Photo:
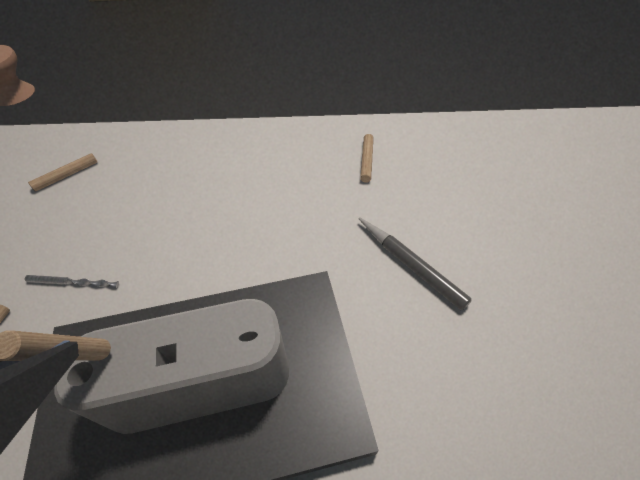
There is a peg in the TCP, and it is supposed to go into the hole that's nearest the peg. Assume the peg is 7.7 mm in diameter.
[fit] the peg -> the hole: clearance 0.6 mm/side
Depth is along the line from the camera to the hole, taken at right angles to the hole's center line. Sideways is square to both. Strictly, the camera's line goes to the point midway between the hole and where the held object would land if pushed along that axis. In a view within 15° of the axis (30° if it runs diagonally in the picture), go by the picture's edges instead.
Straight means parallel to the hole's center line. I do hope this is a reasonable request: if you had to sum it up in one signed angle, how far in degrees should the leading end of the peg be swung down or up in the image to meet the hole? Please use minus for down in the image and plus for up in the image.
-17°

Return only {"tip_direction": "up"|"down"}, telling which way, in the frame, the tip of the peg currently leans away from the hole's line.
{"tip_direction": "up"}

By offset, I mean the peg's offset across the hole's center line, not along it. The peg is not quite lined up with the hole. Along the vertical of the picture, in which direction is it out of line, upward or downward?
Upward

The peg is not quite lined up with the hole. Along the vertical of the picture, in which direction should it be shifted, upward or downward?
Downward

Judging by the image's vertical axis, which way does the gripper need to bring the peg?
Down

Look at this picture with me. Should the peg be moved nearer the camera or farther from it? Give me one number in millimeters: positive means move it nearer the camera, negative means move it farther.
-2.3 mm

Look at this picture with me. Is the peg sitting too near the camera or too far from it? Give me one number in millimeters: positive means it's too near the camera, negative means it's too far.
+2.3 mm

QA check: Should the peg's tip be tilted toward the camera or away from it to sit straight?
The tip should be tilted 11° toward the camera.

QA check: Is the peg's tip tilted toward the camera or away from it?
The tip is tilted 11° away from the camera.

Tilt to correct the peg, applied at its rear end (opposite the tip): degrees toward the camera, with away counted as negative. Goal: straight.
-11°
